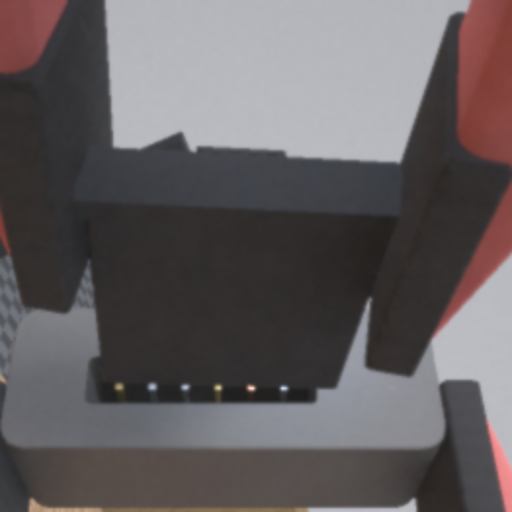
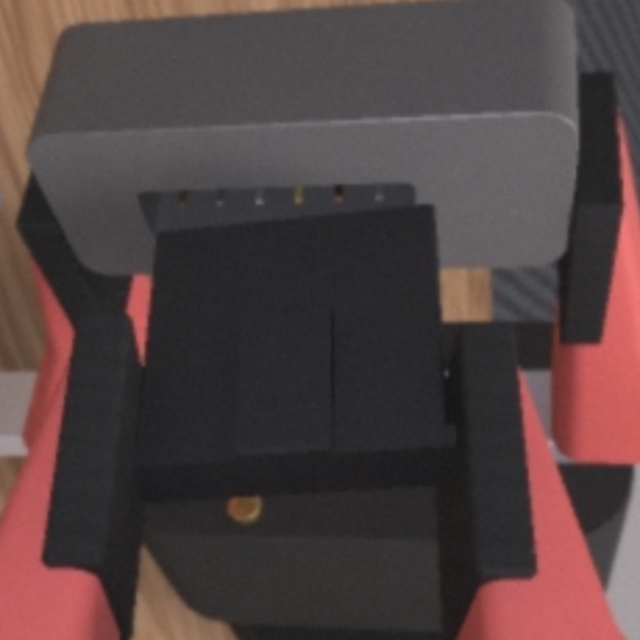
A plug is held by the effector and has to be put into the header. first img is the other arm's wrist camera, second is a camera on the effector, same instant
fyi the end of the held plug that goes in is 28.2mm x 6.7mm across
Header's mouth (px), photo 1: [201, 379]
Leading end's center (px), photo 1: [220, 365]
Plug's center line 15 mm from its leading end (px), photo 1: [231, 277]
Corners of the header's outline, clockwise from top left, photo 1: [89, 356], [314, 356], [318, 403], [83, 403]
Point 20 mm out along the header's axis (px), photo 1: [196, 263]
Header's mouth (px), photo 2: [277, 212]
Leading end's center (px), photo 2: [297, 237]
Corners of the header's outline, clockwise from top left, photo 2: [134, 192], [414, 182], [418, 231], [153, 238]
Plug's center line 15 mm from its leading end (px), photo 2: [294, 361]
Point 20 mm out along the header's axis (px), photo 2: [255, 374]
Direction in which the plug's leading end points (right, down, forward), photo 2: [0.02, -0.88, 0.48]
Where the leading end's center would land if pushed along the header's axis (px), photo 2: [300, 212]
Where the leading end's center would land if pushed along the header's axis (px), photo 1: [220, 381]
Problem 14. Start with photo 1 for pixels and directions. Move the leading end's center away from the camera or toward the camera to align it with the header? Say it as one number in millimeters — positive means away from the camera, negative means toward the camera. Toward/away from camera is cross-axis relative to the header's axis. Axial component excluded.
0.3
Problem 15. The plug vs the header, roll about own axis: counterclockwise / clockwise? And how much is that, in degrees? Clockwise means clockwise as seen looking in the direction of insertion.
1° counterclockwise
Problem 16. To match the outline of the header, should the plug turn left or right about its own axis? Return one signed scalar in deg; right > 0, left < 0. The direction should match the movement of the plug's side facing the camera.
-1
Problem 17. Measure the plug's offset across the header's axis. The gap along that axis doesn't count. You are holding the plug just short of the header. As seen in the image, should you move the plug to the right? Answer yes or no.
No
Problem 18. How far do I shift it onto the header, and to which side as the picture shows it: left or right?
2.4 mm to the left
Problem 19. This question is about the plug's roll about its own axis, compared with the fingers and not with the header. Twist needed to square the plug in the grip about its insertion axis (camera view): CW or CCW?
CW
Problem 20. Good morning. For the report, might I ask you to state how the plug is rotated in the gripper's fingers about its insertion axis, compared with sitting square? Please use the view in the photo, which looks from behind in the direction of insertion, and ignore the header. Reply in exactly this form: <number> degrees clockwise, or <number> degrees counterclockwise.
11 degrees counterclockwise
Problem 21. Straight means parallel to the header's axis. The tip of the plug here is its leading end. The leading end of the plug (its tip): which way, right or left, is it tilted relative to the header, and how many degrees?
Left, 4°
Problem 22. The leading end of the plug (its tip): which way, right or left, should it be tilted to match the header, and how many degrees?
Right, 4°
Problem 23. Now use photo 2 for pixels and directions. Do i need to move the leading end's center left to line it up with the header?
Yes
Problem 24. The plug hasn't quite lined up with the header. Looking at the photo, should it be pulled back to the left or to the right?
It should be pulled back to the left.
